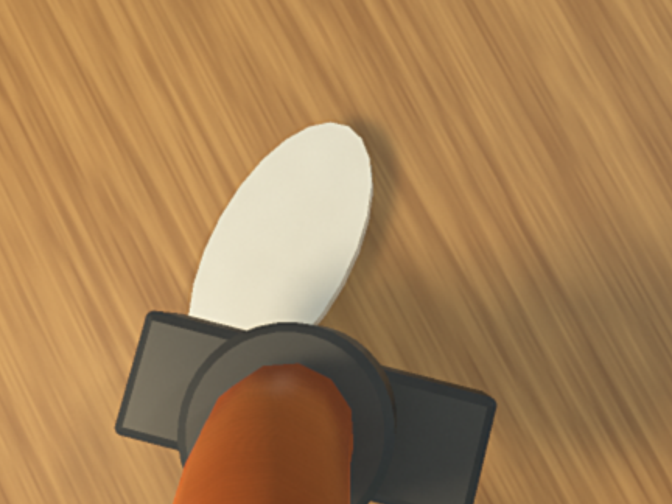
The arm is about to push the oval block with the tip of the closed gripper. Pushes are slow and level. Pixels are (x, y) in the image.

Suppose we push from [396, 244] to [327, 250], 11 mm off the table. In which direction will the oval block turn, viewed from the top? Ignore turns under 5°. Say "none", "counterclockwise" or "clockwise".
none
